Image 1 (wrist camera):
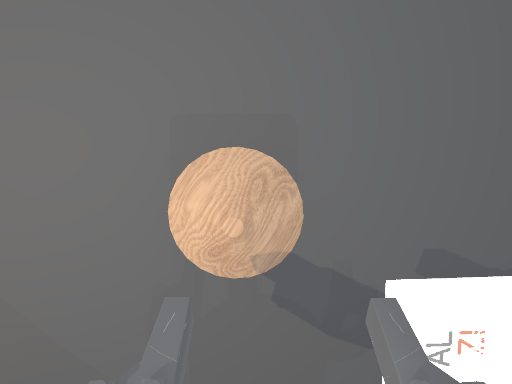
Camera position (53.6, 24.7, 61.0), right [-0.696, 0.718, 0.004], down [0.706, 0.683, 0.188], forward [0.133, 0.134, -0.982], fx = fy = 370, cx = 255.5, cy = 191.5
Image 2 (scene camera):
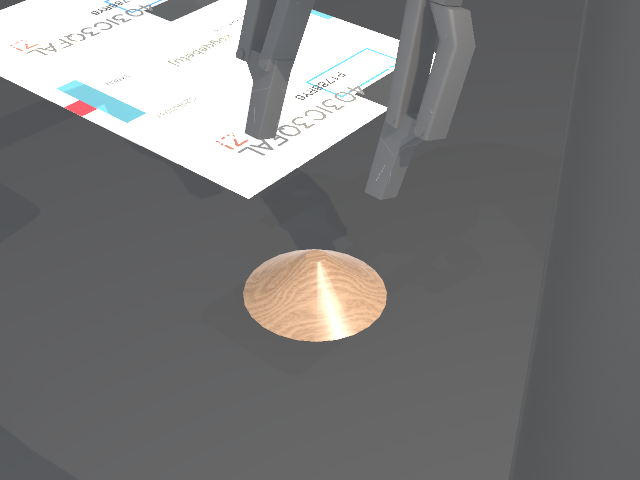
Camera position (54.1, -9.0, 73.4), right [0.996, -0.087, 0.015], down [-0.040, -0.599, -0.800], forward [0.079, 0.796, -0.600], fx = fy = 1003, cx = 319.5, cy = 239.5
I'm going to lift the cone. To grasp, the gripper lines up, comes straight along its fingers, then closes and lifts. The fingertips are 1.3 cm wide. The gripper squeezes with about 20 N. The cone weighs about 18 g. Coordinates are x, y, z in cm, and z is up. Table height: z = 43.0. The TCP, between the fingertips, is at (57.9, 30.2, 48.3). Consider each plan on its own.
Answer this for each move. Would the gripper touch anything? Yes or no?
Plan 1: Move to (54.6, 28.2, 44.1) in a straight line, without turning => Yes
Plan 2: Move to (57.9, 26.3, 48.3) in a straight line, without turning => No
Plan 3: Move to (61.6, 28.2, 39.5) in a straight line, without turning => Yes
